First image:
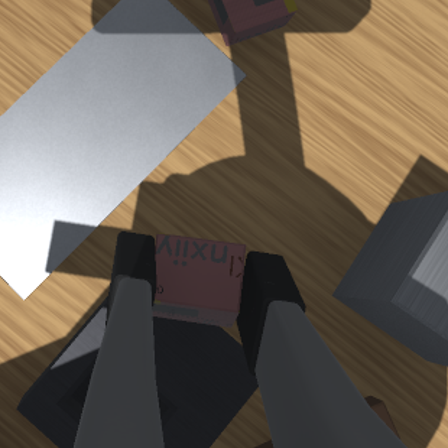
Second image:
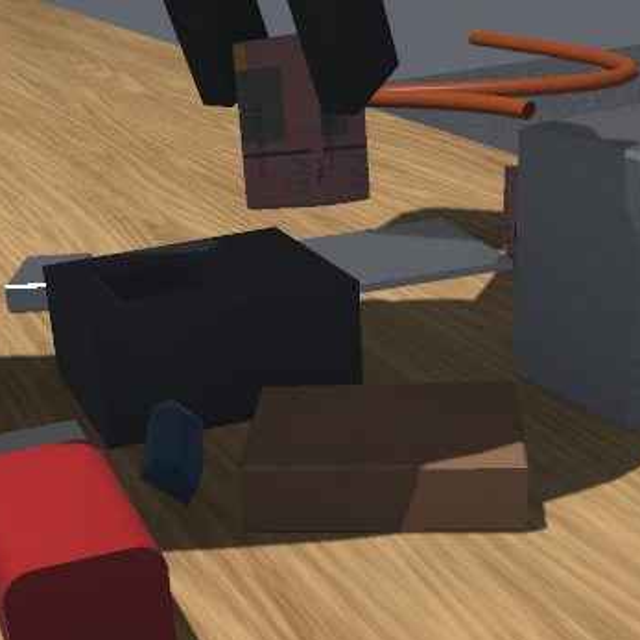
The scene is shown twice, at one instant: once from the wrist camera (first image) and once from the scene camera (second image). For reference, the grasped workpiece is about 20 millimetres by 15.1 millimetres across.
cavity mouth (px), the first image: (117, 406)
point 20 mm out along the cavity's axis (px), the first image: (120, 420)
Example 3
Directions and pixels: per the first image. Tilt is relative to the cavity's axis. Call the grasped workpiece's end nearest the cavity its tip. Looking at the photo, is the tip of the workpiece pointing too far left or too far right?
It's pointing too far right.
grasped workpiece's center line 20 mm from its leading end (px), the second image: (300, 102)
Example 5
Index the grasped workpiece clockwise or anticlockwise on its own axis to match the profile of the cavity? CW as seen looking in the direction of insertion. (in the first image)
clockwise
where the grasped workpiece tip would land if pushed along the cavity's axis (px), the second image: (310, 241)
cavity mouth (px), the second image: (151, 275)
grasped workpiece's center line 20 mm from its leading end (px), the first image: (196, 280)
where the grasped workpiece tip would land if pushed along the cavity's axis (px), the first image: (191, 291)
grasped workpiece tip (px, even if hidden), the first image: (195, 292)
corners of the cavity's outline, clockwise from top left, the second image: (96, 268), (176, 255), (209, 283), (123, 298)
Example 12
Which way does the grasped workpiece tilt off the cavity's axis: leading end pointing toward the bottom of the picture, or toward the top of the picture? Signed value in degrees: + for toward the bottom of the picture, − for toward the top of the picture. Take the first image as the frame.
10
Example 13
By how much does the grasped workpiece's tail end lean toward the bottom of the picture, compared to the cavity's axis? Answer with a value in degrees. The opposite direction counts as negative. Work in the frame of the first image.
-10
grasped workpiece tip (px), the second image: (308, 204)
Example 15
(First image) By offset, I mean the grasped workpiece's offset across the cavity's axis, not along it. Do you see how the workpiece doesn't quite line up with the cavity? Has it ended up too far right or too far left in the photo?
It's ended up too far right.
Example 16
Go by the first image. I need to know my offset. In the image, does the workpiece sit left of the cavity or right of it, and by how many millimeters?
Right of it, 20 mm
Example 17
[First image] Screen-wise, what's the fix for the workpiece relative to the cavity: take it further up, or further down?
Take it further down on the screen.
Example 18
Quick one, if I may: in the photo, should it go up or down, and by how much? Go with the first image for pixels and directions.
Down, 29 mm
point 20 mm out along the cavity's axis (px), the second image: (140, 173)
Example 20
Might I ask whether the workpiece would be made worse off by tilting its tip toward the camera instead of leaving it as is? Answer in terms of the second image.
Yes
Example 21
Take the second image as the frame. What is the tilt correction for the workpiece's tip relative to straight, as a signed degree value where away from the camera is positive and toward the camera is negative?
+12°
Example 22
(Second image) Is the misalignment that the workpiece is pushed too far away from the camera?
Yes
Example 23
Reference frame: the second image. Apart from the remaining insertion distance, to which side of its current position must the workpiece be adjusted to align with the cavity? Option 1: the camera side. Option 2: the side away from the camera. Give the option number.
1
